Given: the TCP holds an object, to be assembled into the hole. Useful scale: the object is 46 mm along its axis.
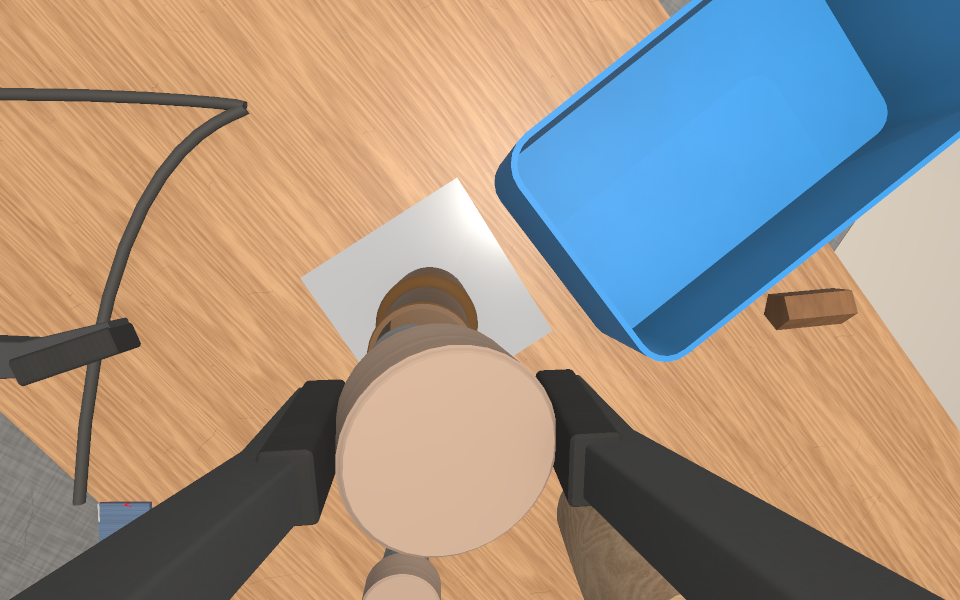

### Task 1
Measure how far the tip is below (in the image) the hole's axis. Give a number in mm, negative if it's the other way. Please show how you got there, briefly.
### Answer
Tip at (411, 367), hole at (422, 357)
Gap along the axis ≈ 9.4 mm
Pushed straight in, it lands at (413, 358)
Its miss has a component of 1.0 px down in the image
Scale that way ≈ 3.75 px/mm
Offset = 1.0 / 3.75 = 0.3 mm
So: 0.3
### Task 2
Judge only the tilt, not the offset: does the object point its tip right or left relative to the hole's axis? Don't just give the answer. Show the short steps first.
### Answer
Tip at (411, 367)
30 mm back along its center line: (435, 416)
If it were straight, that would be at (402, 408)
The difference has a component of 32.5 px right
At about 5.54 px/mm, that's 32.5 / 5.54 = 5.9 mm
Its tail end leans asin(5.9 / 30) = 11° that way, so its tip points left
So: Left
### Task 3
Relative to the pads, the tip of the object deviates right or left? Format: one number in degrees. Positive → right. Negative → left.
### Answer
-11
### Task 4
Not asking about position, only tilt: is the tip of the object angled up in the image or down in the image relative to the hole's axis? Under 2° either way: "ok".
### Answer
Up
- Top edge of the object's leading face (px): (411, 324)
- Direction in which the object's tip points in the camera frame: [-0.28, -0.17, 0.94]
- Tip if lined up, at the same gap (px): (421, 365)
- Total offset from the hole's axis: 2.4 mm
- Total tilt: 12°
